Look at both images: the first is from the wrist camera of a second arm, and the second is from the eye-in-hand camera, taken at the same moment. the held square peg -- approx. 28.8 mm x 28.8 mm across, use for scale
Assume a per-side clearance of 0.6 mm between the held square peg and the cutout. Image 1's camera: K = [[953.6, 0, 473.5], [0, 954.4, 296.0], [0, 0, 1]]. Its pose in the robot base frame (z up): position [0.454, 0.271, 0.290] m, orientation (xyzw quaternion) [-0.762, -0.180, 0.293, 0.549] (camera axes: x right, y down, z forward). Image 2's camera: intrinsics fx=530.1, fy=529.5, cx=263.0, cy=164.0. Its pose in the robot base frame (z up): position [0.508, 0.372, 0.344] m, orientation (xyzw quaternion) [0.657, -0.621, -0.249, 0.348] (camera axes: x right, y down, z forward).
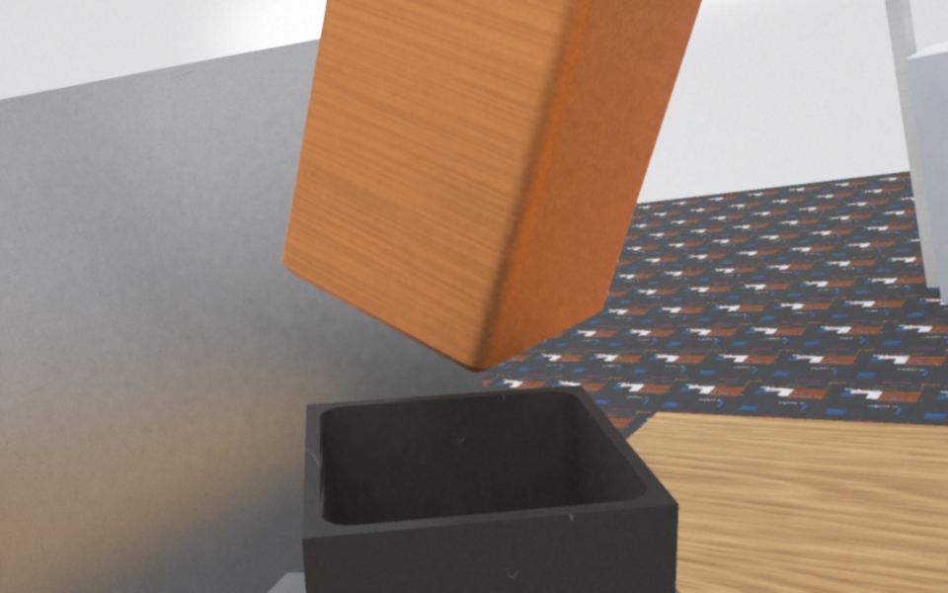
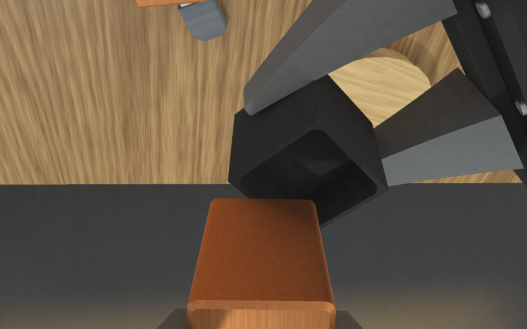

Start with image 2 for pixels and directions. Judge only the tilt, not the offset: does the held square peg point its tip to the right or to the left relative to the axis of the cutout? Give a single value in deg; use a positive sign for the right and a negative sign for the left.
-1
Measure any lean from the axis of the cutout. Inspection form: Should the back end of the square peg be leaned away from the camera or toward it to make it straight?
The back end should be leaned 18° away from the camera.
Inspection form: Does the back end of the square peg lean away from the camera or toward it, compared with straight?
The back end leans 18° toward the camera.
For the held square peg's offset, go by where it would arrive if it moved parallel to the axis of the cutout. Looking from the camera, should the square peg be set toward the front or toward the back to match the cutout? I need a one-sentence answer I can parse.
It should be set toward the front.
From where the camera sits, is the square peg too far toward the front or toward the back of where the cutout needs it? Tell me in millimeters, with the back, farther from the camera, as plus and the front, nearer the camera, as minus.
+10.5 mm
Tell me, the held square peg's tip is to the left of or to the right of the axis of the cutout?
left
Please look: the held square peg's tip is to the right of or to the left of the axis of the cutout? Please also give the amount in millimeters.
left, 13.7 mm
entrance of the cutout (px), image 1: x=467, y=447
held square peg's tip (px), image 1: x=446, y=293
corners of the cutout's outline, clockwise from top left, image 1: x=319, y=407, x=571, y=389, x=656, y=498, x=320, y=528
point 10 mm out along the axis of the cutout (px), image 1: x=465, y=354
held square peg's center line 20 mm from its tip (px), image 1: x=487, y=130
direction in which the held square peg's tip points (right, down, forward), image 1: [-0.23, 0.89, 0.39]
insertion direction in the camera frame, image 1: [0.02, 0.97, 0.24]
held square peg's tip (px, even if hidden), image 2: x=262, y=243
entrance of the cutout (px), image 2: x=308, y=185
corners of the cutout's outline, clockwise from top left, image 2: x=235, y=181, x=317, y=125, x=381, y=190, x=300, y=236
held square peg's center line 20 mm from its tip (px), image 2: x=261, y=283
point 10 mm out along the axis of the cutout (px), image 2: x=310, y=210
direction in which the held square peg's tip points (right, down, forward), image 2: [0.00, -0.36, 0.93]
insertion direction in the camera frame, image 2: [0.02, -0.63, 0.78]
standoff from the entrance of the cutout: 12.2 mm
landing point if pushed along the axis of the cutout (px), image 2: x=262, y=213
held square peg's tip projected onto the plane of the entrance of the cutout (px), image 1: x=449, y=392
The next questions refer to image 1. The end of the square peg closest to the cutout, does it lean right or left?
It leans left.
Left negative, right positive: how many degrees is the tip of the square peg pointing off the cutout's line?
-14°
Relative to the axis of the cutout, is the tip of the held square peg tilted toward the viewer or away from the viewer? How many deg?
away, 11°
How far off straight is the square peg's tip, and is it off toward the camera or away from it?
11°, away from the camera
